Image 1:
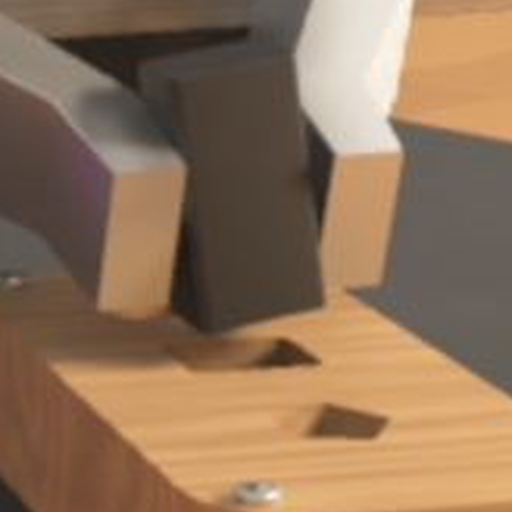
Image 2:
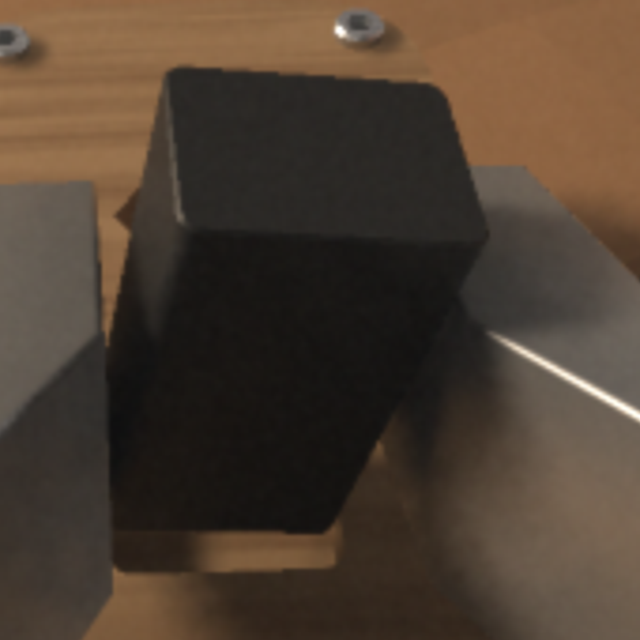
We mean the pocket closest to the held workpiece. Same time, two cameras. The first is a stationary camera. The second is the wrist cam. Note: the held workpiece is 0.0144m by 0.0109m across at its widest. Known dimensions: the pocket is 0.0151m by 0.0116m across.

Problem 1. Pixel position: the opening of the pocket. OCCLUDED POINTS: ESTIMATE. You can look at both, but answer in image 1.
[241, 355]
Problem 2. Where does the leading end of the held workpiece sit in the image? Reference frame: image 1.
[248, 309]
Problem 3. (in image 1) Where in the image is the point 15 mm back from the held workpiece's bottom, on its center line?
[230, 174]
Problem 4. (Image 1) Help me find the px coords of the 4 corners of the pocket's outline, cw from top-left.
[156, 345], [286, 336], [327, 365], [193, 374]
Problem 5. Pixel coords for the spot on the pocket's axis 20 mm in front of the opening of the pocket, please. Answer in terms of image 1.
[246, 172]
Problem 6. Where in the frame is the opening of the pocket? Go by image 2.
[221, 489]
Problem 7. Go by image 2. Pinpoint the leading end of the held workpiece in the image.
[211, 455]
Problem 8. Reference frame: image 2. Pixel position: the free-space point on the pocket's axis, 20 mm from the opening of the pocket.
[232, 307]
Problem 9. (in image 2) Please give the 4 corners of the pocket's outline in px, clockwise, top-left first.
[105, 419], [323, 411], [348, 566], [109, 575]
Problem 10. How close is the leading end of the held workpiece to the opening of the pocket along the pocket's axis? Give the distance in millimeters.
5 mm
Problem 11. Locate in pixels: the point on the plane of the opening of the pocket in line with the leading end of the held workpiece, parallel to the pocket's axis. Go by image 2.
[210, 493]
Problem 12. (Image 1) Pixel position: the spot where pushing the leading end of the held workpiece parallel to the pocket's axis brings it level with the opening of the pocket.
[246, 353]
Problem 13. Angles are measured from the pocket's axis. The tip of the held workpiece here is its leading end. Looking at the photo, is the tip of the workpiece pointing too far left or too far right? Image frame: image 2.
It's pointing too far left.
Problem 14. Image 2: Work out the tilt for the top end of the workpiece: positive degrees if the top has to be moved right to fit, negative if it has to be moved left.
-9°
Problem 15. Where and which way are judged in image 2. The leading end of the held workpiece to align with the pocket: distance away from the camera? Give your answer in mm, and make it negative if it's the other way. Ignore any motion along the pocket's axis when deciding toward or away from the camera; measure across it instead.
0
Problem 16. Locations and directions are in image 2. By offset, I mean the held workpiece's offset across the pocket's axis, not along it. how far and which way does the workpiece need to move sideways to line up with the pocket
1 mm right
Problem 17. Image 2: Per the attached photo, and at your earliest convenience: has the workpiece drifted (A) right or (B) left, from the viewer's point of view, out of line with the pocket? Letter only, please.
B
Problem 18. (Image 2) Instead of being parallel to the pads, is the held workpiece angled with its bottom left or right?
Left
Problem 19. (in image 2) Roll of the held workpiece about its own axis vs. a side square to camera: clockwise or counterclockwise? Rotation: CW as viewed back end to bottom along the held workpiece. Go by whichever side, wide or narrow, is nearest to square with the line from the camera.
Counterclockwise
